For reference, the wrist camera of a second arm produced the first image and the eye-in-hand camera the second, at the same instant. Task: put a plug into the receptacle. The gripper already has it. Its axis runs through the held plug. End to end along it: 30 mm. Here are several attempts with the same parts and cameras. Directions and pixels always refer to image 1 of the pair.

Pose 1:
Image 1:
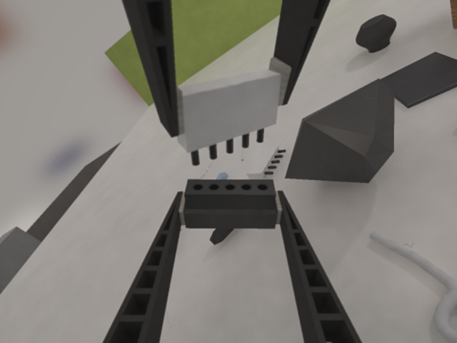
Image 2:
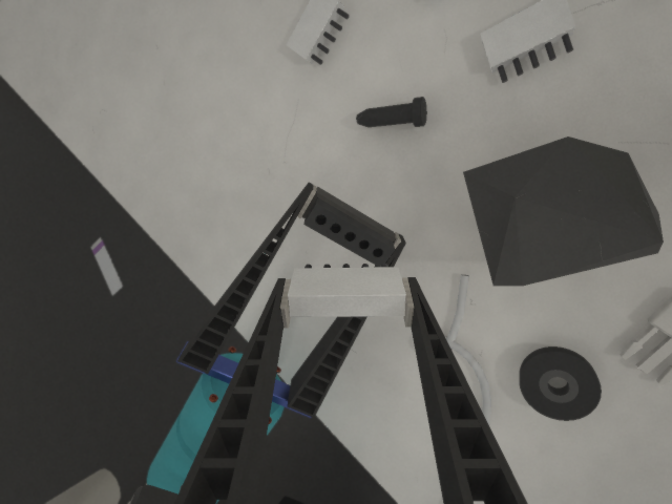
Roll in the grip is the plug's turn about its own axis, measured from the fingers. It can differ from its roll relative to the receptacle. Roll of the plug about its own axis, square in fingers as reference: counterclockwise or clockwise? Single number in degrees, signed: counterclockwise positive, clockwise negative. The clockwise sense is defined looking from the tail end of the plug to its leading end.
0
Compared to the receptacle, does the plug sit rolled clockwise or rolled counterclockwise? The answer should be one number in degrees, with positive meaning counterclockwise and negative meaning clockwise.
33
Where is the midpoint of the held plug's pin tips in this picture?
(229, 151)
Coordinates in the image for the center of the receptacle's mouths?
(230, 186)
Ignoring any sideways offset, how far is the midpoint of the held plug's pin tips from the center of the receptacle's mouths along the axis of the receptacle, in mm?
23 mm

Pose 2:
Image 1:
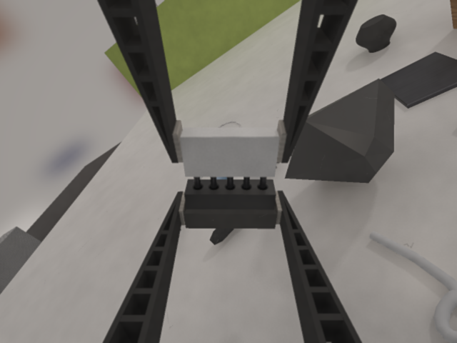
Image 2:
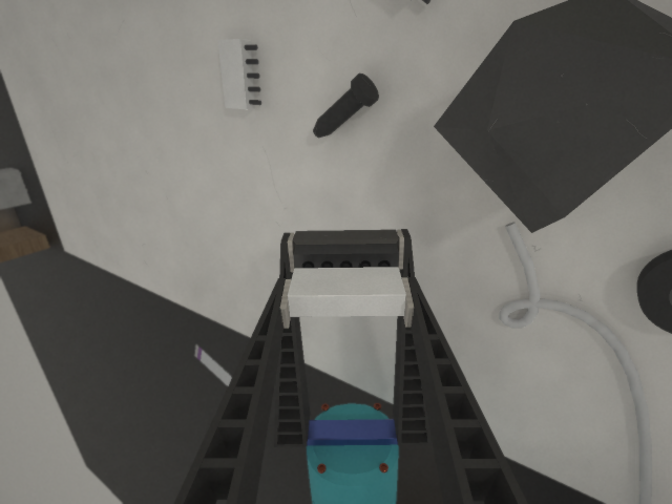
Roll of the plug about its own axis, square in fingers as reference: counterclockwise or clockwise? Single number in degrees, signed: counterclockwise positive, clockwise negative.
0
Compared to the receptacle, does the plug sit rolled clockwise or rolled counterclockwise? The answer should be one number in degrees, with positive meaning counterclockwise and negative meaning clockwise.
0
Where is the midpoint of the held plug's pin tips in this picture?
(230, 186)
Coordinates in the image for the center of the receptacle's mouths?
(230, 186)
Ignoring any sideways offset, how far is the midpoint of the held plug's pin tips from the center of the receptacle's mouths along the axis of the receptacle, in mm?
0 mm

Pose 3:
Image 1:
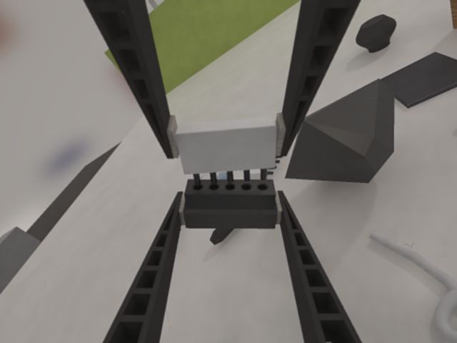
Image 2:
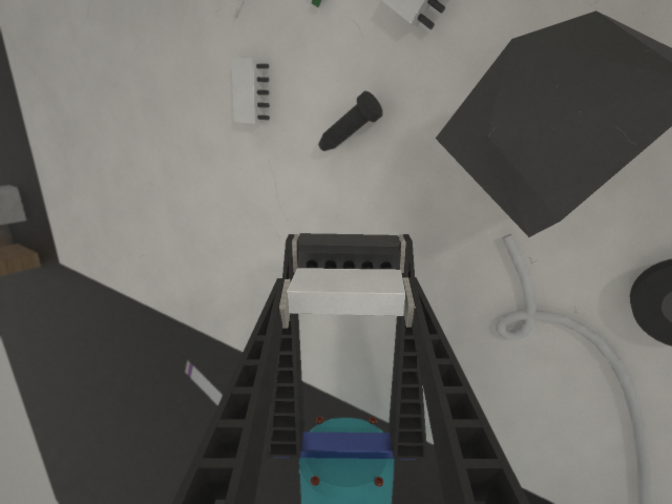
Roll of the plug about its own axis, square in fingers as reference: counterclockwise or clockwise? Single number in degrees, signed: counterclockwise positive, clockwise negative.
0
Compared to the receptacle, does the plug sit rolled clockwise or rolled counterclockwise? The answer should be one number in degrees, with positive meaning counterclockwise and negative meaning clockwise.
2
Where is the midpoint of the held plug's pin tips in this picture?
(230, 180)
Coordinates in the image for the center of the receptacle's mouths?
(230, 186)
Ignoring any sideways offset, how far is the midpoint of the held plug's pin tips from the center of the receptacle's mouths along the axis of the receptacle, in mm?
4 mm

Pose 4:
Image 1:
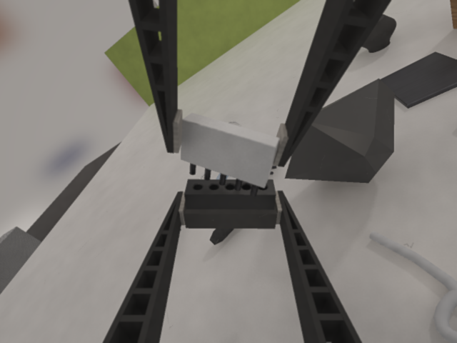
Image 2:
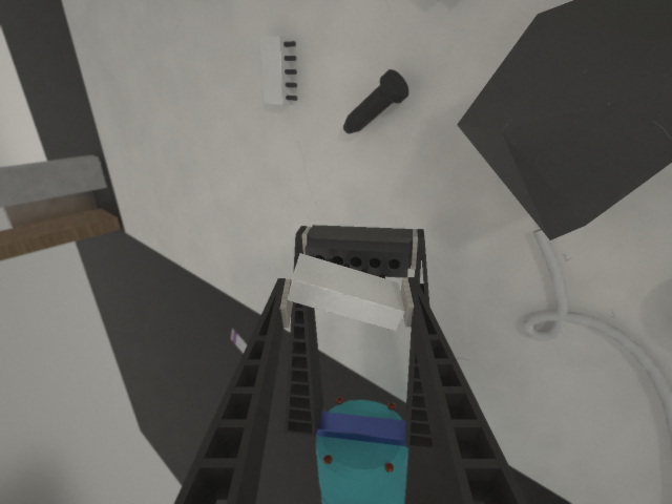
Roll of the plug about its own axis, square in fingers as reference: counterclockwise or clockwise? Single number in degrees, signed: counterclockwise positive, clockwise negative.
-20
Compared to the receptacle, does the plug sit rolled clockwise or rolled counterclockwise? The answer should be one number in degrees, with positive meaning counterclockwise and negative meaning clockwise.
-20
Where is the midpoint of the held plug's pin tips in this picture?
(222, 183)
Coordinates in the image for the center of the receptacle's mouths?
(230, 186)
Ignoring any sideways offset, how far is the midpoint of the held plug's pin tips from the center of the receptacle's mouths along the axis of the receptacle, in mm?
3 mm
